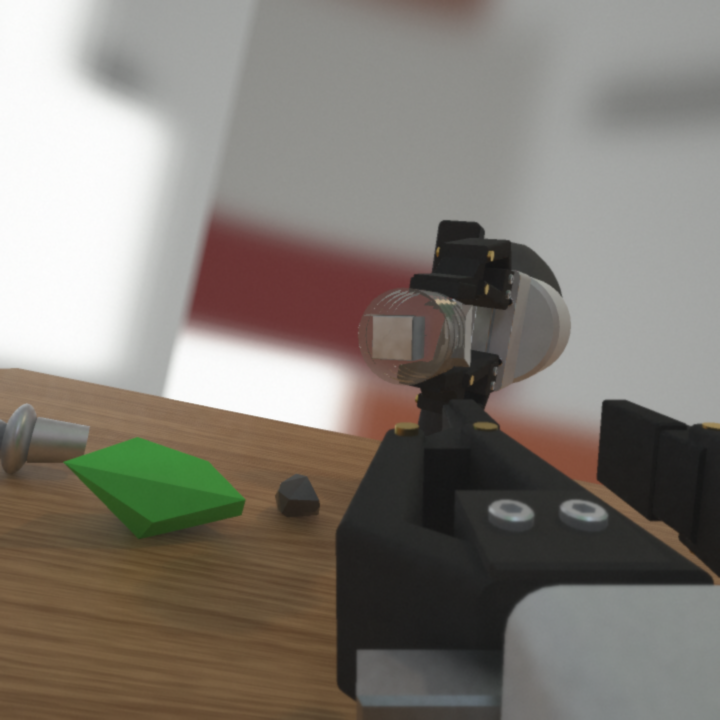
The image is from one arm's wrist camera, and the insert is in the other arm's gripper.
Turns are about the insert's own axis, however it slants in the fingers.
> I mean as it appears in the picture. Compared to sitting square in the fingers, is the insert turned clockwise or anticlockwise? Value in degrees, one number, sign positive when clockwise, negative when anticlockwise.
-7

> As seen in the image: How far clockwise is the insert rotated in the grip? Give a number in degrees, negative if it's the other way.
-7

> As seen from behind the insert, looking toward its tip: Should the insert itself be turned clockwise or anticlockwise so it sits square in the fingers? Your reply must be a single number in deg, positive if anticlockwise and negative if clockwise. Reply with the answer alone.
7

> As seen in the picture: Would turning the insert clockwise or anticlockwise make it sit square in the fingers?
Clockwise
